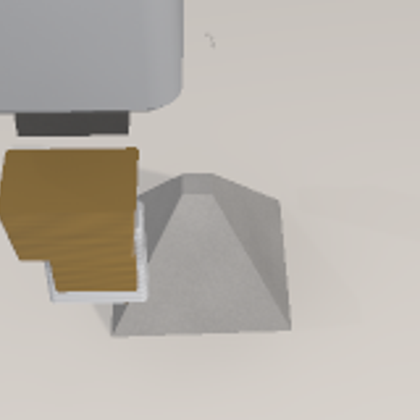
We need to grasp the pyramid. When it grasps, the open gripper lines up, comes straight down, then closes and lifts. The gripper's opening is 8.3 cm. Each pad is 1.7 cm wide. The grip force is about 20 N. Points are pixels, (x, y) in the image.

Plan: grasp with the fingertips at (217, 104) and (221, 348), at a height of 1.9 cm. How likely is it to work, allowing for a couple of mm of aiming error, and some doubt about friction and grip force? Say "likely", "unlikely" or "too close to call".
too close to call
